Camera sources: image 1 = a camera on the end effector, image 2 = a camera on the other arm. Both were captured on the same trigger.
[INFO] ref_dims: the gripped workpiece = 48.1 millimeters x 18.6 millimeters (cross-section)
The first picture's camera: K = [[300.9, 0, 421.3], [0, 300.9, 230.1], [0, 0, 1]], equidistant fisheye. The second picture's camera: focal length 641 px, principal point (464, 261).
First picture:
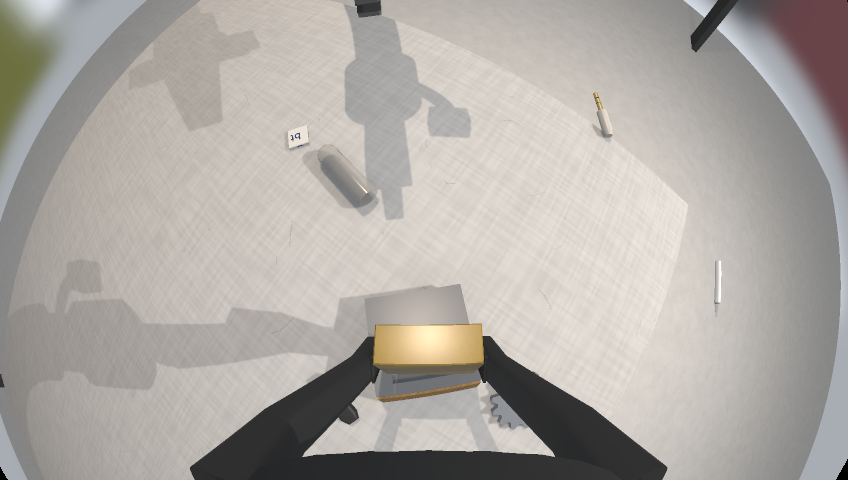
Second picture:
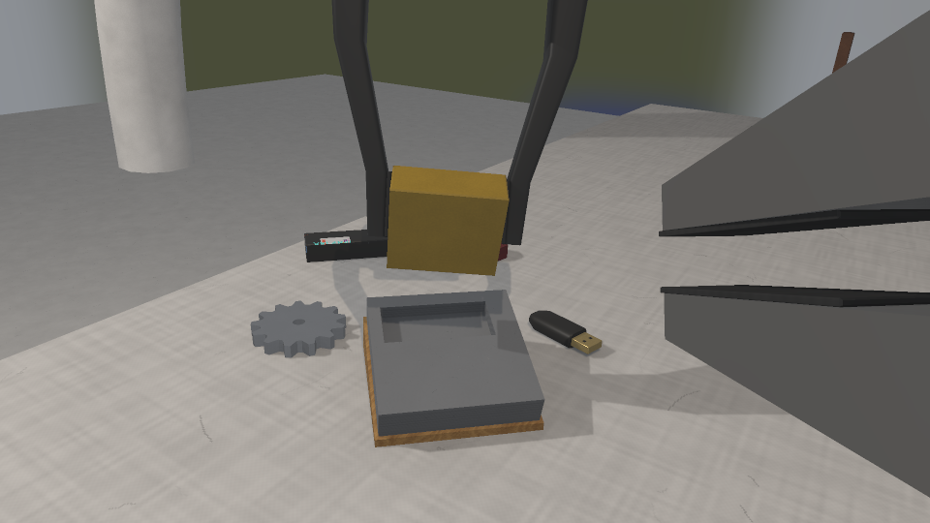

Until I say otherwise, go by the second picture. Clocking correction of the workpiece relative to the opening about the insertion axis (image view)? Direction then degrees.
CCW 10 deg
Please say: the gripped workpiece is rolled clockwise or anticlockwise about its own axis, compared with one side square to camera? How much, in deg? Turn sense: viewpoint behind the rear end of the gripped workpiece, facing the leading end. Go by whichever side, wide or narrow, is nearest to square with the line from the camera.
Anticlockwise, 3°
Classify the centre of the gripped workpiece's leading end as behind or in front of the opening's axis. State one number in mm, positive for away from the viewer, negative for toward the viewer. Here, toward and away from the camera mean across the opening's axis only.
2.5
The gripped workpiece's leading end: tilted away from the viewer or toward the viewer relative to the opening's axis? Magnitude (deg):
Away, 2°
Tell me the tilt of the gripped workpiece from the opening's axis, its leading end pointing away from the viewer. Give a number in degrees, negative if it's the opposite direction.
2
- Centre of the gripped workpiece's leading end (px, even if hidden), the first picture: (429, 358)
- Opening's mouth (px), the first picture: (429, 361)
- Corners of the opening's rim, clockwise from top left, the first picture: (388, 350), (463, 337), (470, 370), (392, 383)
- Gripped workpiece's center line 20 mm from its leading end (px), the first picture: (429, 353)
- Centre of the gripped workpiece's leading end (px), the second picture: (441, 259)
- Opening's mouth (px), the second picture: (437, 321)
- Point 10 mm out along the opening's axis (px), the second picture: (438, 305)
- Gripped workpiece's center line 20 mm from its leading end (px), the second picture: (445, 224)
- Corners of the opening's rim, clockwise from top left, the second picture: (379, 307), (485, 301), (496, 334), (384, 342)
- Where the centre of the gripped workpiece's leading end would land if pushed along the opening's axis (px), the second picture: (436, 317)
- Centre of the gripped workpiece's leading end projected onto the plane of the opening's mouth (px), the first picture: (429, 364)
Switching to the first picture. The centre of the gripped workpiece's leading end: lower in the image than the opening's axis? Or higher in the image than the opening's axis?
Lower
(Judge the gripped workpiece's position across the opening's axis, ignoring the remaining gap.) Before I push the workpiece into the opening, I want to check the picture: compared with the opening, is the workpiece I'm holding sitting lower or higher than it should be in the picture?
lower
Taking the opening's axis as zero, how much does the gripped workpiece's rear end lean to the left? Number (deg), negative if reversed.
1
